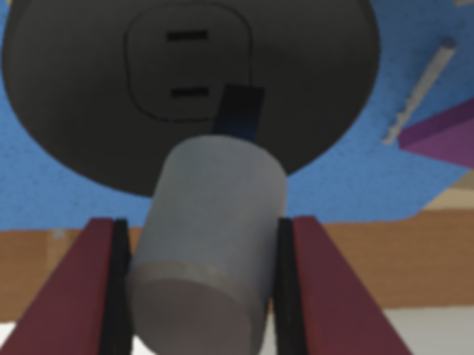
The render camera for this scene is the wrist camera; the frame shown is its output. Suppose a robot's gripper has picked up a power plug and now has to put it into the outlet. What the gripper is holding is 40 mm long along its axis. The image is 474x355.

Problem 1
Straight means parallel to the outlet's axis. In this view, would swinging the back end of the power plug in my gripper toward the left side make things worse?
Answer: Yes
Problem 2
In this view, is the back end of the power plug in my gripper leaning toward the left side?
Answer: Yes
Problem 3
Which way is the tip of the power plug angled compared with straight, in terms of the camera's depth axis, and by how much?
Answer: Away from the camera, 3°
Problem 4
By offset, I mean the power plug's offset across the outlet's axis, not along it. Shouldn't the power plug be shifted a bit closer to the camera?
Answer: Yes
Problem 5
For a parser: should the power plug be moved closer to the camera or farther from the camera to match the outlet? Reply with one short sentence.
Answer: It should be moved closer to the camera.
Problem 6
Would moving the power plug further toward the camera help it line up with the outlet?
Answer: Yes
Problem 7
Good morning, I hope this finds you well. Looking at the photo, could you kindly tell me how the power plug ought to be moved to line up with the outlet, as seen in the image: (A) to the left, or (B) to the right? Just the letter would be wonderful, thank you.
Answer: A
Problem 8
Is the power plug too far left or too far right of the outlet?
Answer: right
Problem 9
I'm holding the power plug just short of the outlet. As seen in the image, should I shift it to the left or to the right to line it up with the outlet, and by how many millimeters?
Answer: To the left, 8.5 mm
